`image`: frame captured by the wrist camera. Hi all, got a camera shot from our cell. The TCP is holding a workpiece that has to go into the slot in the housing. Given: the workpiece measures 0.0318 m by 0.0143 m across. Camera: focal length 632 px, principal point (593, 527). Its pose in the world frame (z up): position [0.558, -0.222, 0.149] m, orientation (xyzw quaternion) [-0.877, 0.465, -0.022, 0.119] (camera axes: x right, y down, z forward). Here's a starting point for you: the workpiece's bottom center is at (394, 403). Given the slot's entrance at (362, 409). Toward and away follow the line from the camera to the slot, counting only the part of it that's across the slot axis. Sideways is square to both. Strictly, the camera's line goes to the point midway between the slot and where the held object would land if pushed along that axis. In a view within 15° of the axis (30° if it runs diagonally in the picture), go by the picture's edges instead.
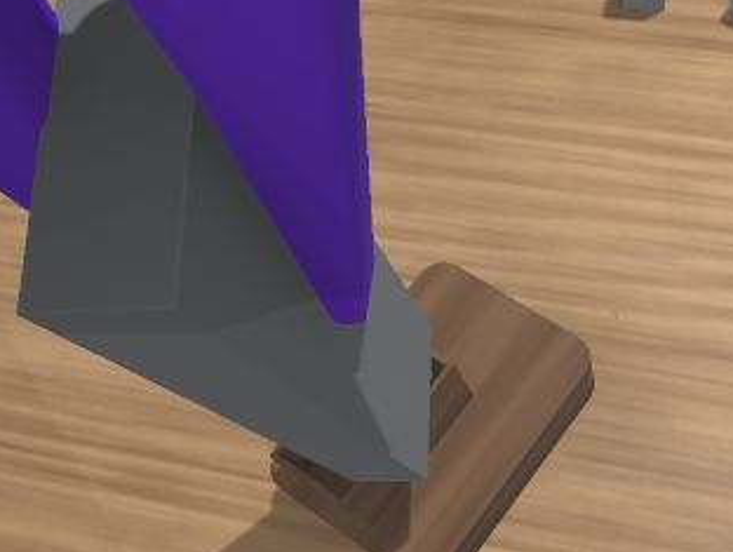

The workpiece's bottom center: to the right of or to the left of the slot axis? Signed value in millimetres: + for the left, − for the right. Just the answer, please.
-5.6

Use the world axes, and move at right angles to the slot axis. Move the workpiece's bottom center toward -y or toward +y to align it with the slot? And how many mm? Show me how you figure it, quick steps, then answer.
Move to the right ≈ -5.6 mm, along [0.98, -0.19, 0.00]
Move further from the camera ≈ 7.5 mm, along [0.19, 0.98, 0.00]
y: -5.6 × -0.19 + 7.5 × 0.98 = 8.4 mm
=> +y, 8.4 mm

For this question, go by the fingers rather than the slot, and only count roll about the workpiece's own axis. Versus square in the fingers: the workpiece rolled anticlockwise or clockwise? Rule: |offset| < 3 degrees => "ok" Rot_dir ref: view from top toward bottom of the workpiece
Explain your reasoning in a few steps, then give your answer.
Across its bottom, its midline runs from (391, 481) to (397, 327)
Square in the fingers, that would run from (391, 481) to (398, 327)
So it's rolled about 0°
=> ok

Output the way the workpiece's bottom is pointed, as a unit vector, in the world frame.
[0.06, 0.07, -1.00]

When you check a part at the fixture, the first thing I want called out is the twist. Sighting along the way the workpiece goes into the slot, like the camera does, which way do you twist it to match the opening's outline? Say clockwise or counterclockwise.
clockwise

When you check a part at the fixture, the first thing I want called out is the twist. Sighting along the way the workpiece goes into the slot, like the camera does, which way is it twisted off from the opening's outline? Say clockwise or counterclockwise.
counterclockwise

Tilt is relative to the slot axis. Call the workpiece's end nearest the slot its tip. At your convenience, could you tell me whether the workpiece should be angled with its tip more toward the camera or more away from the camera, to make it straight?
Toward

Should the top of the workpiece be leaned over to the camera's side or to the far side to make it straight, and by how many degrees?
To the far side, 5 degrees.

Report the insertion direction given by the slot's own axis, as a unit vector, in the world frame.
[0.00, 0.00, -1.00]

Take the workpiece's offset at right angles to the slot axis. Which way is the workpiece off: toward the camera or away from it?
Toward the camera, 7.5 mm.
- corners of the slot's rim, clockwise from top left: (382, 324), (446, 365), (341, 500), (276, 454)
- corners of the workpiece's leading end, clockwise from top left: (362, 328), (432, 326), (427, 481), (355, 482)
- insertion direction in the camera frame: [0.07, 0.23, 0.97]
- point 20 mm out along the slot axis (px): (314, 363)
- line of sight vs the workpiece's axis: 28 degrees
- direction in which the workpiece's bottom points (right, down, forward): [0.05, 0.14, 0.99]
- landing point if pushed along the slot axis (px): (405, 414)
